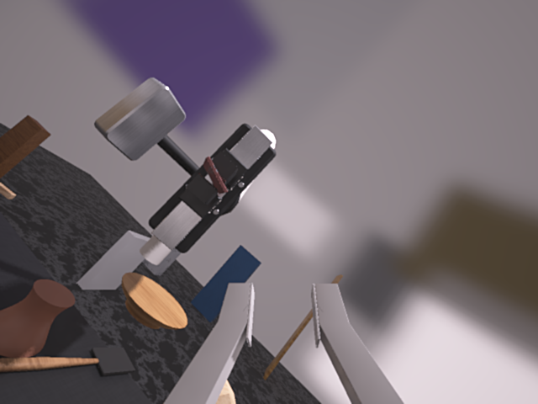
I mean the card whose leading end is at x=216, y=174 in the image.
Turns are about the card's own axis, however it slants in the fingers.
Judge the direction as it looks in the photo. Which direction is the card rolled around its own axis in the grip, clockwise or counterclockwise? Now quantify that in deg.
Clockwise, 19 degrees
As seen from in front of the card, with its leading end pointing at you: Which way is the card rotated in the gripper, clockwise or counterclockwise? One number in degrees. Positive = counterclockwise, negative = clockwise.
-19
